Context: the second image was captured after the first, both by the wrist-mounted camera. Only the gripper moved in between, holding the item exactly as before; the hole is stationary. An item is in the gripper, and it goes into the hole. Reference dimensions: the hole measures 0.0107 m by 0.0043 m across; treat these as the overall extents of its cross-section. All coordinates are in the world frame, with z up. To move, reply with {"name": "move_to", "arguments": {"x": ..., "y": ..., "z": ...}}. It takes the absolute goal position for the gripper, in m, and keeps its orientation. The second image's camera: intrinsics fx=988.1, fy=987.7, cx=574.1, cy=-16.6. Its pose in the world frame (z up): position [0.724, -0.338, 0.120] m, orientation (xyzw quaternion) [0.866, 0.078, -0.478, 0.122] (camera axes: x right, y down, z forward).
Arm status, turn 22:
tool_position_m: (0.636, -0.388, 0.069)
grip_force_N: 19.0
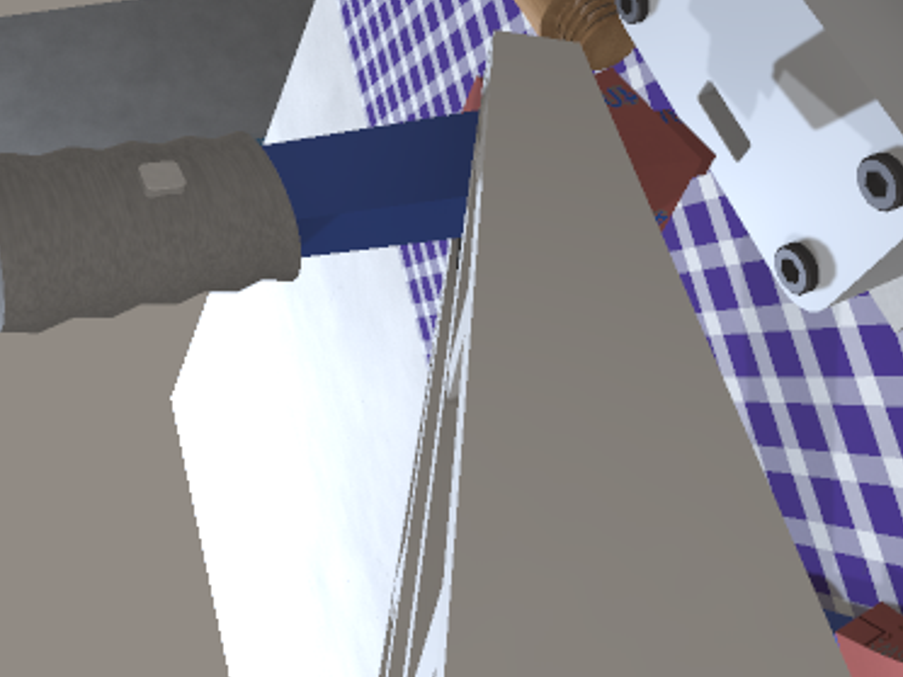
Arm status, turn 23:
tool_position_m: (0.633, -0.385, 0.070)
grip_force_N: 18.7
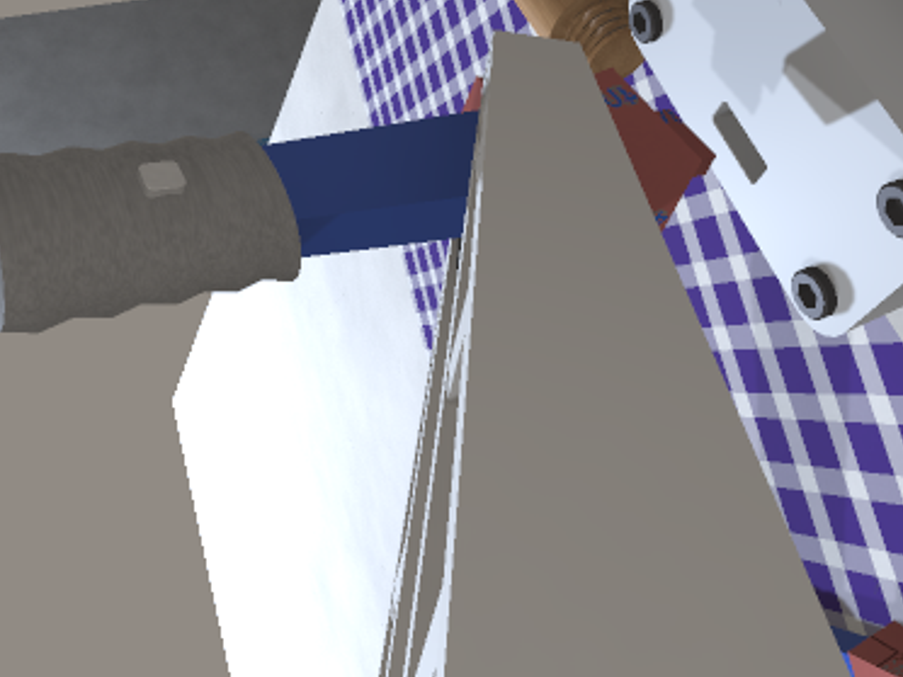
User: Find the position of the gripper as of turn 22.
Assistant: (0.636, -0.388, 0.069)
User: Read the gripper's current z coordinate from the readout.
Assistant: 0.070
